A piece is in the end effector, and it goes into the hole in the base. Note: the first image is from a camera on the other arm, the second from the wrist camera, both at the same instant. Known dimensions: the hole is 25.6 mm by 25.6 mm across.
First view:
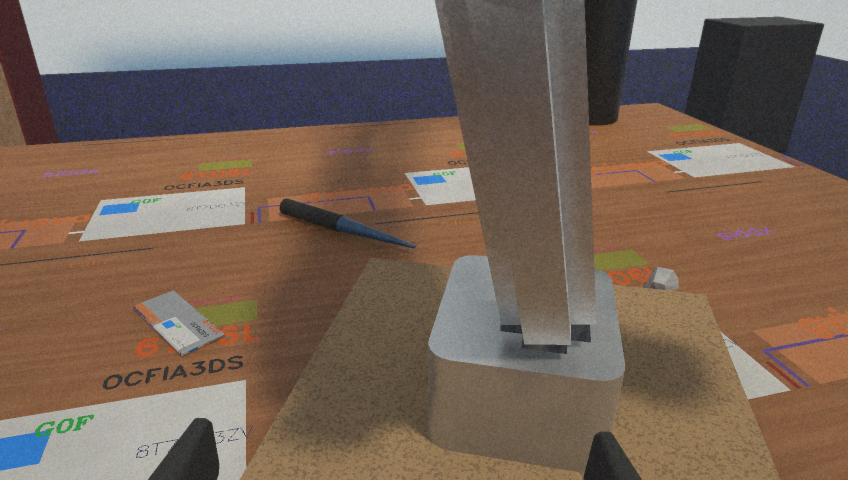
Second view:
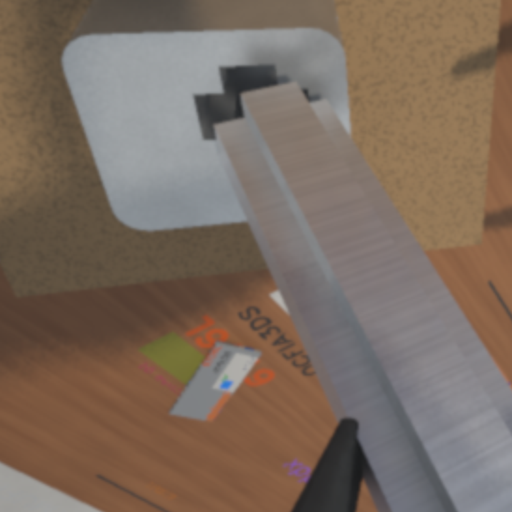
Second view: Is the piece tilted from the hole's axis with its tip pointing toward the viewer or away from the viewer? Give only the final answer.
toward
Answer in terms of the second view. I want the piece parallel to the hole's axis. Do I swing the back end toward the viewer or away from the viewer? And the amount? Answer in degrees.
7° toward
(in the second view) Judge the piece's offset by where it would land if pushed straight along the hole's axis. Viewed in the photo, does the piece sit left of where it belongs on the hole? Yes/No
No
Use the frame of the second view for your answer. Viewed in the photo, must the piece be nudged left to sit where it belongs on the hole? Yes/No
Yes
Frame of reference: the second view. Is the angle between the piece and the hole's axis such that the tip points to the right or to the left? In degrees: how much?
18° left
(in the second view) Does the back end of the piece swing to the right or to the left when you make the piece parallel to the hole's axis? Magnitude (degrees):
18° left
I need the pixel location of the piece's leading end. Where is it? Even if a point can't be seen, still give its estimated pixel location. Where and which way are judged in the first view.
(548, 310)
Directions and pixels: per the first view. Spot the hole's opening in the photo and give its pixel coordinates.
(545, 324)
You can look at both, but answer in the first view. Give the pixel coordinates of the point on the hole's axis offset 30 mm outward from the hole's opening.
(556, 232)
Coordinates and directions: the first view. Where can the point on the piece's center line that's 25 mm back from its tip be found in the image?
(541, 246)
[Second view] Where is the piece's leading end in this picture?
(273, 128)
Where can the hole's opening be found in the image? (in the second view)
(255, 114)
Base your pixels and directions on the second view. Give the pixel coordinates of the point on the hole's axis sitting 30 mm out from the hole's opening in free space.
(252, 186)
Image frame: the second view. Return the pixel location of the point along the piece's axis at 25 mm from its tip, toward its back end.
(311, 200)
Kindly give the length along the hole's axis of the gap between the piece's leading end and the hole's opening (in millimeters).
7.8
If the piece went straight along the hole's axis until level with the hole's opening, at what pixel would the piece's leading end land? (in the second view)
(273, 112)
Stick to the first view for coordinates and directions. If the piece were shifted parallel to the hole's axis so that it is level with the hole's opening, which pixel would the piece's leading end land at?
(545, 332)
